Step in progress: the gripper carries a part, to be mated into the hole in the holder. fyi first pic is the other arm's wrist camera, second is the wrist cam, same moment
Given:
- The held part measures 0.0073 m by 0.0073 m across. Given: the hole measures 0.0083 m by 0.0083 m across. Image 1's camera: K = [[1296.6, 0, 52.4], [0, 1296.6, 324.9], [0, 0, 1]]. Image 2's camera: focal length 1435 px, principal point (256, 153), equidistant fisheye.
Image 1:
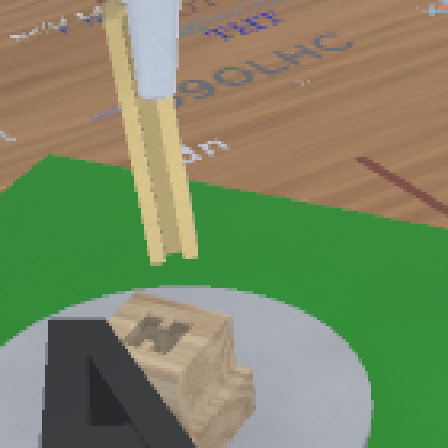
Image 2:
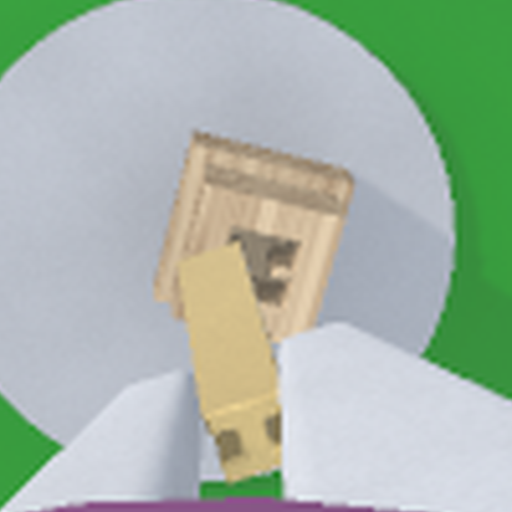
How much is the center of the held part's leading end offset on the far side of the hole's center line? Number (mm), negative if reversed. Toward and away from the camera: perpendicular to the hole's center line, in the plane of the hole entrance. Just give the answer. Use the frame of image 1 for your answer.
4
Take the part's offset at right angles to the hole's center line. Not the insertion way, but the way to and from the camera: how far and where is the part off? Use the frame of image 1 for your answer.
4 mm too far from the camera
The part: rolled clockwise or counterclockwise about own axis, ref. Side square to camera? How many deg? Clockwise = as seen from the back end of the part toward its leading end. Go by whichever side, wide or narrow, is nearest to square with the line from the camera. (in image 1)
Hard to tell from this view: somewhere between 7 deg clockwise and 21 deg counterclockwise. I'd look again from closer, or from another side.
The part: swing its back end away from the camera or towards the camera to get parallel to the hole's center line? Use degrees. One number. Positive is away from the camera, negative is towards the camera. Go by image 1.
2
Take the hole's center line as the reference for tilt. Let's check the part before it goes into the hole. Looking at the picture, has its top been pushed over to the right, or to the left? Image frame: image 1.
Left
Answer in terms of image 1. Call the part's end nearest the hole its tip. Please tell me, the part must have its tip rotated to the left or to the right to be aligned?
To the left.
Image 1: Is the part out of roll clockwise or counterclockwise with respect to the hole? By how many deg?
33 deg counterclockwise
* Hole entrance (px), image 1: (155, 332)
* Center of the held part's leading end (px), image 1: (174, 249)
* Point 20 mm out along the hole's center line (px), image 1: (142, 221)
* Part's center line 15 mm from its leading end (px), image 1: (158, 165)
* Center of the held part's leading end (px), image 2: (217, 278)
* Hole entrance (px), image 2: (257, 268)
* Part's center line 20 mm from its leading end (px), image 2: (233, 348)
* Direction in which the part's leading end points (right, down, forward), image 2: [-0.11, -0.27, 0.96]
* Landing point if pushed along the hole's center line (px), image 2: (214, 248)
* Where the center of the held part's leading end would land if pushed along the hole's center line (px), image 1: (180, 314)
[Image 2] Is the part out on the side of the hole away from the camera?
No
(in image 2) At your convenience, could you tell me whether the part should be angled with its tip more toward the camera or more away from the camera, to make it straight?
Away
